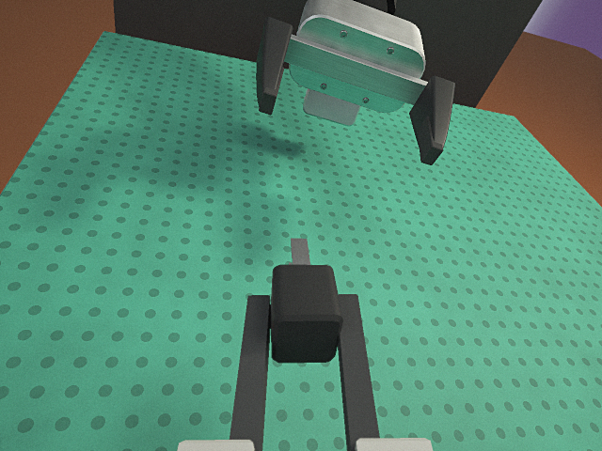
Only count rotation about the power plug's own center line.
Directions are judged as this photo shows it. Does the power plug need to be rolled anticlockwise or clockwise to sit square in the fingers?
Anticlockwise
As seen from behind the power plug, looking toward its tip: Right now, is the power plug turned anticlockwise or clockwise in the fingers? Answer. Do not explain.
Clockwise
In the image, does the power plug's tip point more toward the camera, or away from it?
Away
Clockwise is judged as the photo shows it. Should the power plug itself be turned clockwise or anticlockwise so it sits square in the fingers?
Anticlockwise
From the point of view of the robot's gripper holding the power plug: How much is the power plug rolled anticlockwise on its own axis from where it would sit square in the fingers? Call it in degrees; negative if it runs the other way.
-5
